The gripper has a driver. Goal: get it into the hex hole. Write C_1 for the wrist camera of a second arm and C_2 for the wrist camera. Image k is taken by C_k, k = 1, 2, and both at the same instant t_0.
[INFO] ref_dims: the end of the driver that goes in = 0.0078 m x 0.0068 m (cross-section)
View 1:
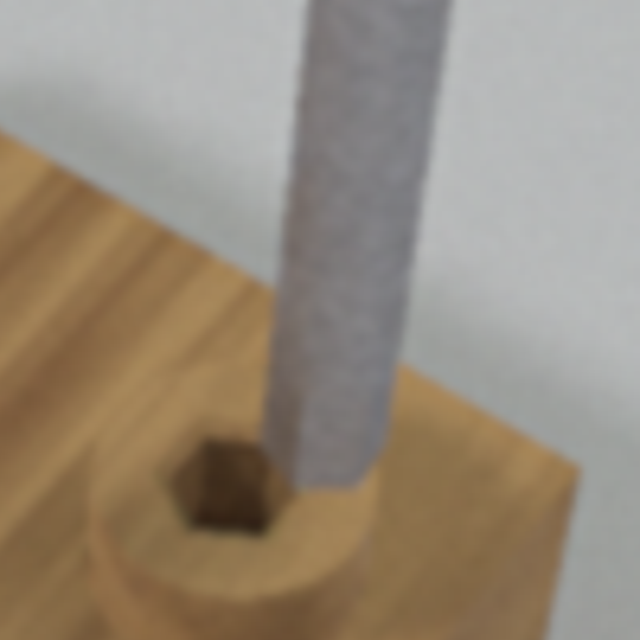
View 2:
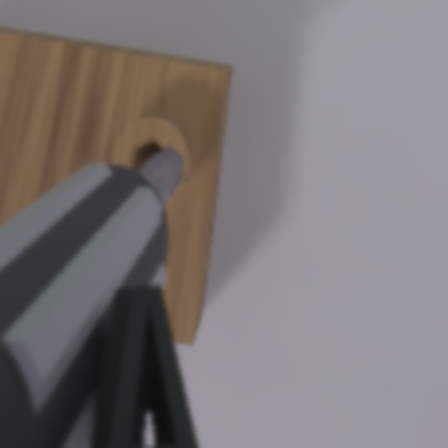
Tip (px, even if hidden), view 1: [321, 447]
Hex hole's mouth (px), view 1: [235, 478]
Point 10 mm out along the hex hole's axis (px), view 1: [244, 383]
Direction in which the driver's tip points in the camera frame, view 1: [-0.08, 0.55, 0.83]
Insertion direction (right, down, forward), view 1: [-0.08, 0.55, 0.83]
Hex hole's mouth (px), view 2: [149, 162]
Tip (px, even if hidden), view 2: [169, 166]
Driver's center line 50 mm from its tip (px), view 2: [130, 213]
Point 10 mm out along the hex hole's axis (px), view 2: [142, 170]
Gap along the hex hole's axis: 7 mm
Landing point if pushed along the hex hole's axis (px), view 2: [172, 161]
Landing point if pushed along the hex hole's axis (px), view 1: [314, 509]
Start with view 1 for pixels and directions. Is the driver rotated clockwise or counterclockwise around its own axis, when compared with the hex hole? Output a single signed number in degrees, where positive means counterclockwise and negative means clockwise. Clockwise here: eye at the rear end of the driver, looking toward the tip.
7.9
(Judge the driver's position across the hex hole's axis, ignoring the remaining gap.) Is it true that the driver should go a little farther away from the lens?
Yes
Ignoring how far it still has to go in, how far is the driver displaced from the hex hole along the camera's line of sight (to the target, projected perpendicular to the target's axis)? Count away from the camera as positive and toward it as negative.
-2 mm
